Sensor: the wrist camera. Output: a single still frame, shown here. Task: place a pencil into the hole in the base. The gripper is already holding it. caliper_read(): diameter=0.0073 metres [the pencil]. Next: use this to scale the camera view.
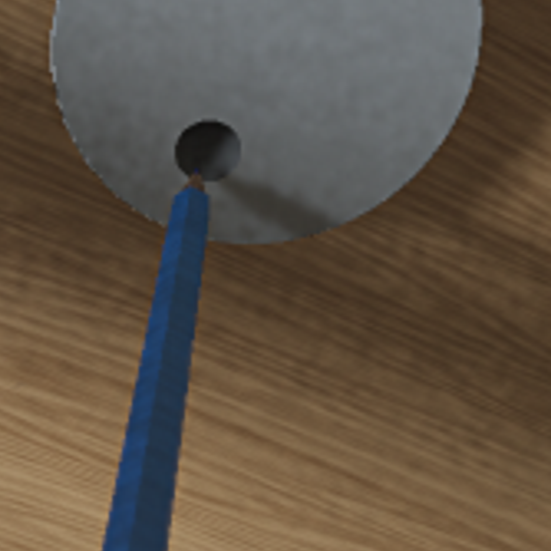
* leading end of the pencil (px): (197, 170)
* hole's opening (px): (208, 151)
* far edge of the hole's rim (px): (212, 181)
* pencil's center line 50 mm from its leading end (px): (178, 284)
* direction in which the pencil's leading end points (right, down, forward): [0.14, -0.46, 0.88]
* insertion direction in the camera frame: [0.01, -0.52, 0.86]
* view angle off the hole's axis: 24°
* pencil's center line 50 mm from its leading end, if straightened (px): (217, 302)
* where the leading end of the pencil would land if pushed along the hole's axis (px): (196, 167)

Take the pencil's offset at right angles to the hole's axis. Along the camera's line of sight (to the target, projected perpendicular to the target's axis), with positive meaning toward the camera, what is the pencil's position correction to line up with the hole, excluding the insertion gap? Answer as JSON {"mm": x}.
{"mm": 3}

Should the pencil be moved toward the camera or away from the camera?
toward the camera

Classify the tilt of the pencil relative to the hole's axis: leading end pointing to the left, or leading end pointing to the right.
right

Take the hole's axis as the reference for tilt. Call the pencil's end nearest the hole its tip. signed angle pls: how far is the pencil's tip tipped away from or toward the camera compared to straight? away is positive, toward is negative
+5°

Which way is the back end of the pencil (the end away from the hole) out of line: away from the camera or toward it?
Toward it
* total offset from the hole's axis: 4 mm
